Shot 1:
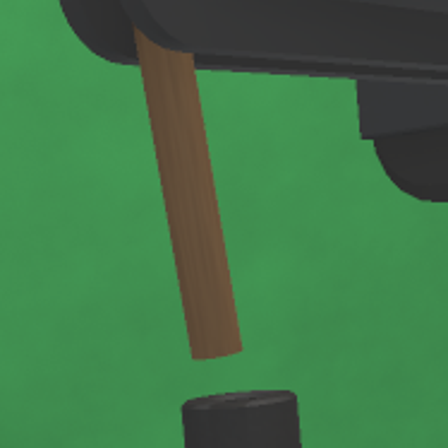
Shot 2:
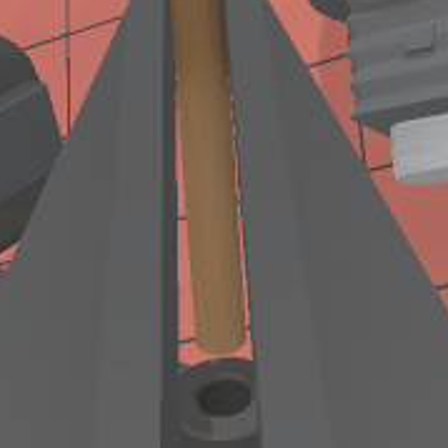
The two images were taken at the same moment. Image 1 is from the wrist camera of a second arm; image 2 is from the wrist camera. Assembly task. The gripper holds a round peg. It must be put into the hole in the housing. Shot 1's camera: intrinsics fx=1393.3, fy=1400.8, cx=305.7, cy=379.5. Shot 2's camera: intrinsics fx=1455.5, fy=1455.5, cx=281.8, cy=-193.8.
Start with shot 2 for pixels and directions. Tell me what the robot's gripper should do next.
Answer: Tilt the round peg's rear end 6° nearer to the camera, pivoting on its tip. Shift the round peg 0.0023 m nearer to the camera. Then guide it straight in.
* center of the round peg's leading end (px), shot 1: [217, 354]
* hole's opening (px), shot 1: [238, 397]
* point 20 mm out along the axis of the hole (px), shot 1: [219, 190]
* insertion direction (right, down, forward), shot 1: [0.09, 0.99, 0.09]
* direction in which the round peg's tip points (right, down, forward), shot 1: [0.16, 0.97, 0.17]
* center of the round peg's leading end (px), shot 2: [221, 340]
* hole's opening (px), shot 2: [224, 394]
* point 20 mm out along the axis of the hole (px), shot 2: [211, 218]
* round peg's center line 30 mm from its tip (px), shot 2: [200, 52]
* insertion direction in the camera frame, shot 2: [0.05, 0.94, 0.33]
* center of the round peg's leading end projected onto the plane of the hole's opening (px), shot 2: [223, 377]
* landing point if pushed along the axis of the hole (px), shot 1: [221, 400]
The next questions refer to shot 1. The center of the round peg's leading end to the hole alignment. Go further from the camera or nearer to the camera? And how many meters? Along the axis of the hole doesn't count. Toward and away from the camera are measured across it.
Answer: further, 0.0016 m
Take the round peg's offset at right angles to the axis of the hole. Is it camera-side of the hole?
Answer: Yes.
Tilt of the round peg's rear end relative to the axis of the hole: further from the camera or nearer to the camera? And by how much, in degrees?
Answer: nearer, 4°
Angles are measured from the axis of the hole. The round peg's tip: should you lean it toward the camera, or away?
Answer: toward
